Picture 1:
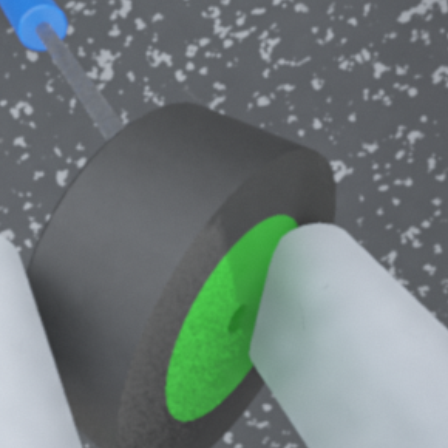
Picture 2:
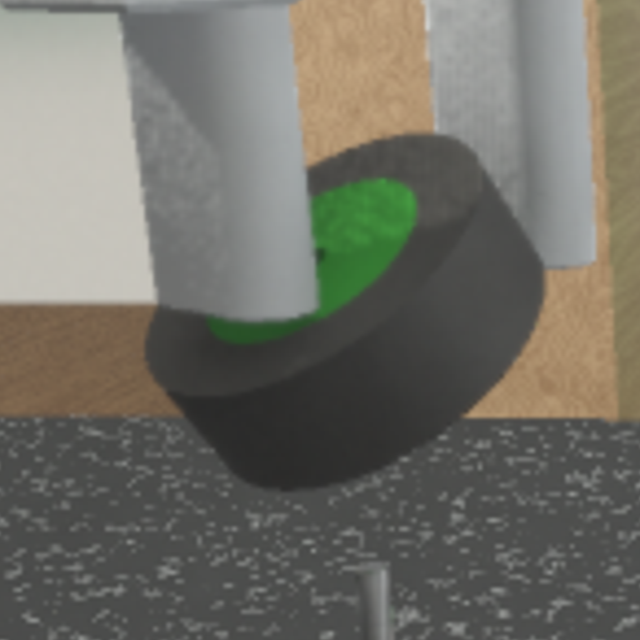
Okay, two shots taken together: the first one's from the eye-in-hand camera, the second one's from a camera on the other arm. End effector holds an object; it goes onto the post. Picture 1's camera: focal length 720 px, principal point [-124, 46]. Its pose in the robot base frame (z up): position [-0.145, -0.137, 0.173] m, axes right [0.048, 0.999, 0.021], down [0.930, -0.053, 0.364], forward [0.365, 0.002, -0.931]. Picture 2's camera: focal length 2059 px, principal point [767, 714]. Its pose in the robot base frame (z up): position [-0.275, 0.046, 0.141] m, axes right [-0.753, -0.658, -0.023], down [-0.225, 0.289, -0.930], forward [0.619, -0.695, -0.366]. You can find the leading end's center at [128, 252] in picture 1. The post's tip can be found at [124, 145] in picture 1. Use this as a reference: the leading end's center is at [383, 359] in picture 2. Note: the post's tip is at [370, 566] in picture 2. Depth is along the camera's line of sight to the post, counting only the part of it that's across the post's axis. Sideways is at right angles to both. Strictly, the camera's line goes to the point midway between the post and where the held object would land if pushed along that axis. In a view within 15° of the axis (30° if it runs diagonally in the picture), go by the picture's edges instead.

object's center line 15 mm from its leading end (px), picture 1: [234, 317]
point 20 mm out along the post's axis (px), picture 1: [173, 216]
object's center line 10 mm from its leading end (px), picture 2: [337, 295]
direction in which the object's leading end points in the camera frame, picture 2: [0.41, 0.62, 0.67]
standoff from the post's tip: 23 mm
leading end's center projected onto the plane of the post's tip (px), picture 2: [401, 548]
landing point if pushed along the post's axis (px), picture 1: [80, 163]
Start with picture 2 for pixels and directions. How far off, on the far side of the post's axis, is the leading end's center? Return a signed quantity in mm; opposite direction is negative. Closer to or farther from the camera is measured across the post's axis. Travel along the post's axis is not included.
+7
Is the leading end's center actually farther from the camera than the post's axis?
yes
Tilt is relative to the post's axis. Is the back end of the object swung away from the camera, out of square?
No
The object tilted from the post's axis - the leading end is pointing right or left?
right
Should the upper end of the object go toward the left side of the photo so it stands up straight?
No
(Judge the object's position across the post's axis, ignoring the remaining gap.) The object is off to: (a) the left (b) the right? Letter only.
b
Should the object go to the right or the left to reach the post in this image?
The left
